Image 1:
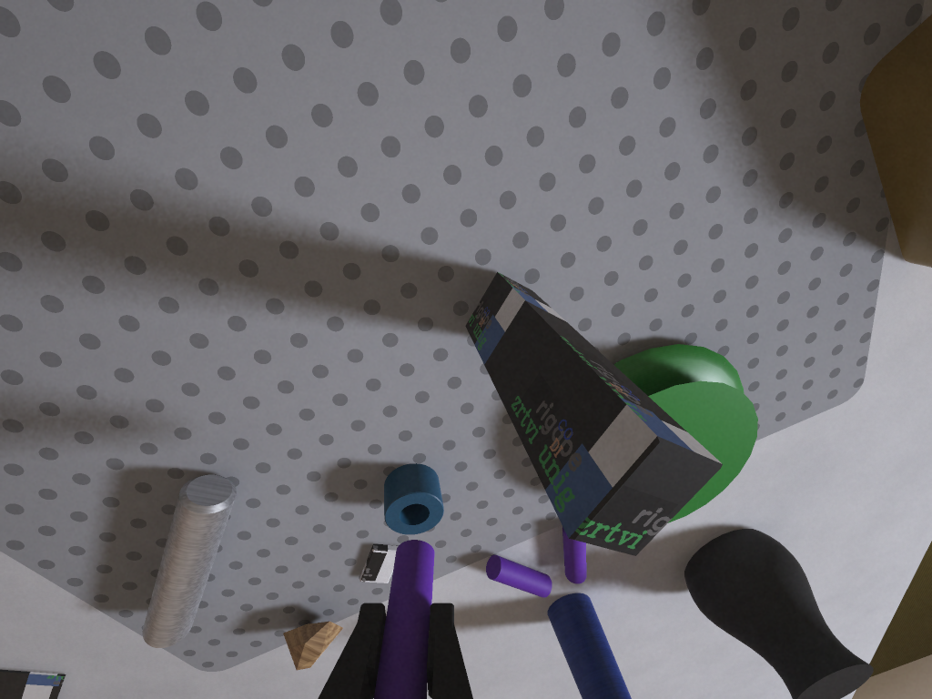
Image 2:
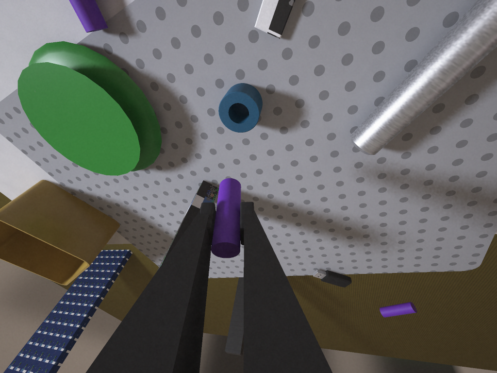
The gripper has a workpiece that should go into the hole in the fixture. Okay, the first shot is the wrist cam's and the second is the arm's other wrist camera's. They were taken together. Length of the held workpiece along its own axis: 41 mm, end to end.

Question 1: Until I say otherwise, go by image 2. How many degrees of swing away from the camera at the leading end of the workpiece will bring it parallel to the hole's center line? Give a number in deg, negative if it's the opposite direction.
-4
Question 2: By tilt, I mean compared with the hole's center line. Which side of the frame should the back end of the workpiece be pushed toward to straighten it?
Left
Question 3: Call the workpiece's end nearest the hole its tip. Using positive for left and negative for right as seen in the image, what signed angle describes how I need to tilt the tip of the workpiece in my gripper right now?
-9°
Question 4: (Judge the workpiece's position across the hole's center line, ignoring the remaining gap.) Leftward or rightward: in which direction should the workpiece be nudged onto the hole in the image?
Leftward
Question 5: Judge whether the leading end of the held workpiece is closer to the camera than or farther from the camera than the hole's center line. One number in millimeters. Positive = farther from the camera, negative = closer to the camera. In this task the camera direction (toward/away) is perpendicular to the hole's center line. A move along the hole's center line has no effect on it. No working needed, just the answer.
25.2
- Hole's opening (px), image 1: (414, 514)
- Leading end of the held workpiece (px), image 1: (415, 552)
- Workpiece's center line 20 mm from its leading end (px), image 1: (408, 618)
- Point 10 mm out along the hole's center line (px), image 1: (416, 534)
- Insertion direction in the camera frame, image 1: [-0.17, -0.44, 0.88]
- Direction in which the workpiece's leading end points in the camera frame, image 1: [0.00, -0.44, 0.90]
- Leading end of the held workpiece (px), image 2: (230, 186)
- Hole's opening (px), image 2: (238, 113)
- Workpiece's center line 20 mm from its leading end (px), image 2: (228, 212)
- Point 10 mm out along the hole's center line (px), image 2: (235, 120)
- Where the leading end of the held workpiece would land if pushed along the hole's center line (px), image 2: (241, 151)
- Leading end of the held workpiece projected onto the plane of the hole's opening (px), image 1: (408, 468)
